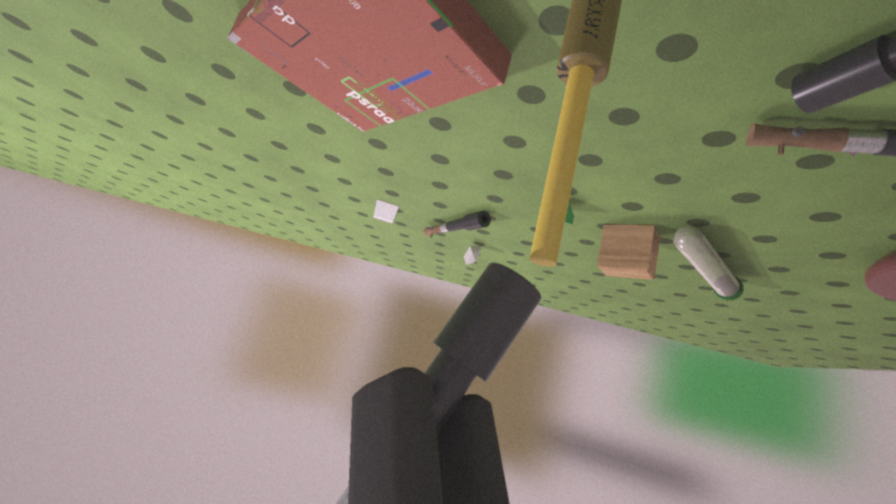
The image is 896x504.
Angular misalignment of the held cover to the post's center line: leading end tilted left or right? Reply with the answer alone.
Right
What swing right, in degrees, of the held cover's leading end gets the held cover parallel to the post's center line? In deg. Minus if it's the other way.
-21
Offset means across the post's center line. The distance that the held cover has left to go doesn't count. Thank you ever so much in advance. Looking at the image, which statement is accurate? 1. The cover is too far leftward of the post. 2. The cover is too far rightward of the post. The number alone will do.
1
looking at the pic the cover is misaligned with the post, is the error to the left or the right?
to the left
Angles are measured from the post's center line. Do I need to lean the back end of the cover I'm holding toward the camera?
No.
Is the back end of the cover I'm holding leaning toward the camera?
Yes.
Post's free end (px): (542, 262)
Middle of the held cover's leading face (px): (515, 280)
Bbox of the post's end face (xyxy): [529, 257, 556, 266]
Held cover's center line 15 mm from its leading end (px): (476, 337)
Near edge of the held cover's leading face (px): (517, 271)
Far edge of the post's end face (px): (541, 265)
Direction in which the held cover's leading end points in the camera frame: [0.59, -0.78, 0.21]
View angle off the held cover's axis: 76 degrees
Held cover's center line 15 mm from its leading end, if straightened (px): (500, 348)
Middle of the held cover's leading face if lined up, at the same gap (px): (537, 286)
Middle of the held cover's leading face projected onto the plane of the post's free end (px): (520, 256)
